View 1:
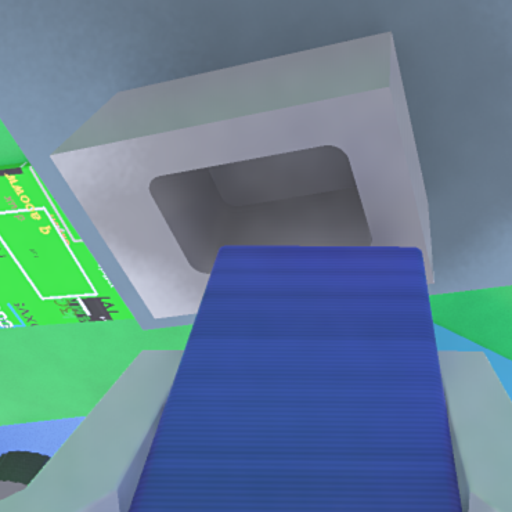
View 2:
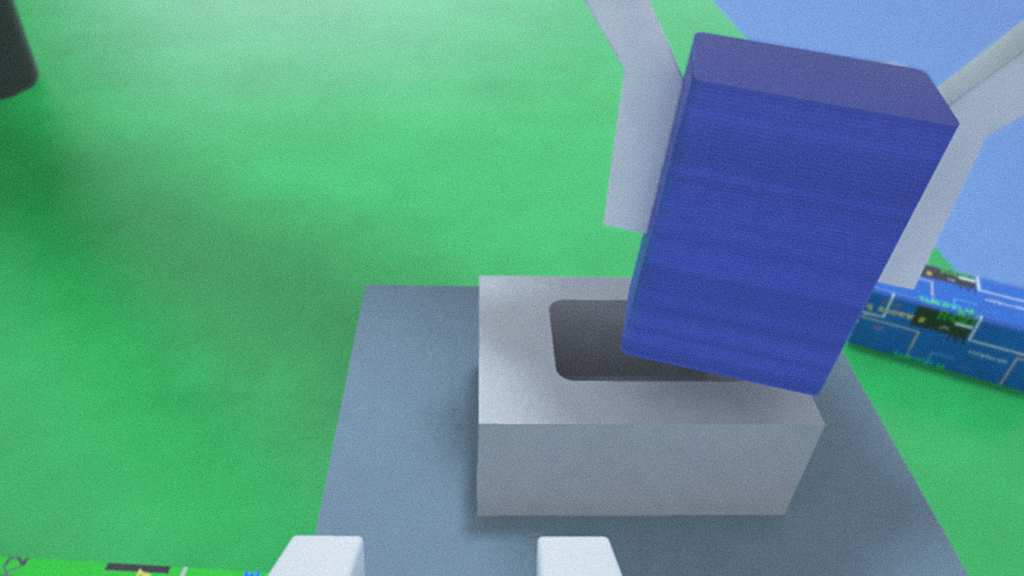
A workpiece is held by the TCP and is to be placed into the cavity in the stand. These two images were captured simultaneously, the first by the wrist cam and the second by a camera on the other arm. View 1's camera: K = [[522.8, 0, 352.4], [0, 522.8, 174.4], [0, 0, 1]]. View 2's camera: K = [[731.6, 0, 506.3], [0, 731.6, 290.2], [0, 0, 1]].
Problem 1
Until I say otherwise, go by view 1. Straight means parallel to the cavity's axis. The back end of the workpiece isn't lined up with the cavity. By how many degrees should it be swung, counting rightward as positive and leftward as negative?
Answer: -3°
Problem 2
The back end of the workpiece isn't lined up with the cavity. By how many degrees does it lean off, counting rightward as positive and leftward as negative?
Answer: +3°
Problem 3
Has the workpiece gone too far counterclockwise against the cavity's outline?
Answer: No
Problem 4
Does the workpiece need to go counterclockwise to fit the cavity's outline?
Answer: Yes
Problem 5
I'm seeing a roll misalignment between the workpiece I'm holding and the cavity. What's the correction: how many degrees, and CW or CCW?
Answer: 14° CCW
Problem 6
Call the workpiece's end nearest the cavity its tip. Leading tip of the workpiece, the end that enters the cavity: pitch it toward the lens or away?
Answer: Toward the lens
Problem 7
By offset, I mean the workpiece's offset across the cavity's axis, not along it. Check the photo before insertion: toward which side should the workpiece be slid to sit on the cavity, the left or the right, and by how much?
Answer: The left, 14.4 mm
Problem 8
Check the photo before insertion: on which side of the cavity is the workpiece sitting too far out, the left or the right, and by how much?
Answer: The right, 14.4 mm
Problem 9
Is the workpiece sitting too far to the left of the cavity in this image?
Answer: No
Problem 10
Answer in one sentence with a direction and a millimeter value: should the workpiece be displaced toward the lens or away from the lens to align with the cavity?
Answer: It should be displaced 5.1 mm toward the lens.
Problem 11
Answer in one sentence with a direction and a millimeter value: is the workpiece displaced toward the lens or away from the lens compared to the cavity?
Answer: It is displaced 5.1 mm away from the lens.
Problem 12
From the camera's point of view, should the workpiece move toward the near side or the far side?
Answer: Toward the near side.
